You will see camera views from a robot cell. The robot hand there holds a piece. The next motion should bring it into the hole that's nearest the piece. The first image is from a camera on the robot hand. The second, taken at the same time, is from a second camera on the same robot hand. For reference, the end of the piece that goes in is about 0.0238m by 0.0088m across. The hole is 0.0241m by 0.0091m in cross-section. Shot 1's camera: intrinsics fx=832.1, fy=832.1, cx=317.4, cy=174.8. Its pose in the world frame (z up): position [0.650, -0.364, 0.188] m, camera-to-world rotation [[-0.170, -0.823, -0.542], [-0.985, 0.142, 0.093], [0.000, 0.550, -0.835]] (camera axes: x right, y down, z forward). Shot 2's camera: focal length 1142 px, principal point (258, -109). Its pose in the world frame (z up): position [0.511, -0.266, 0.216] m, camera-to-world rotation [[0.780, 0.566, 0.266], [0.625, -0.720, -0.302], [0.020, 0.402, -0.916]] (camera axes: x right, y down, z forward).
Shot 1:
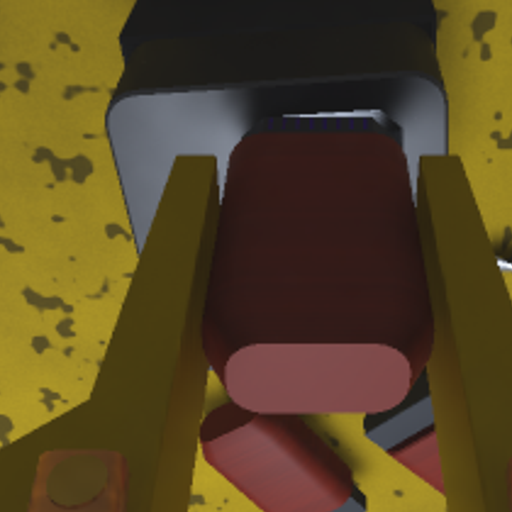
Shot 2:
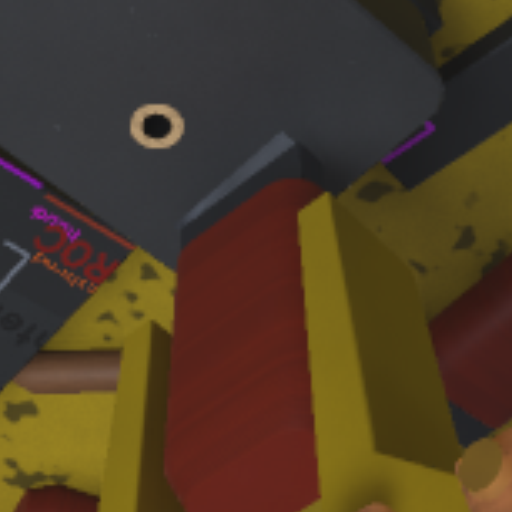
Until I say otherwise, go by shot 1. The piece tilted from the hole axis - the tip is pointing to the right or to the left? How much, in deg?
0 deg

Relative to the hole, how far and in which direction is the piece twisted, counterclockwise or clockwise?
It's twisted 4° clockwise.

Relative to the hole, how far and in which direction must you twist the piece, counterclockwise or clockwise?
Twist it 4° counterclockwise.
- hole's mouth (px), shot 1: (327, 138)
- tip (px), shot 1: (317, 140)
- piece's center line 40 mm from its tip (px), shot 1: (317, 318)
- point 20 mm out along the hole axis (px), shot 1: (328, 212)
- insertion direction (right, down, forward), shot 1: [0.00, -0.55, 0.84]
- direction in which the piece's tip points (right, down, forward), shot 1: [0.00, -0.55, 0.84]
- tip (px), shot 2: (258, 201)
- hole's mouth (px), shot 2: (247, 196)
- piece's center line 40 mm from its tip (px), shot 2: (264, 418)
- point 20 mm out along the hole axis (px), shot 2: (249, 290)
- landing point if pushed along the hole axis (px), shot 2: (258, 193)
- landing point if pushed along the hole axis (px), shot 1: (317, 134)
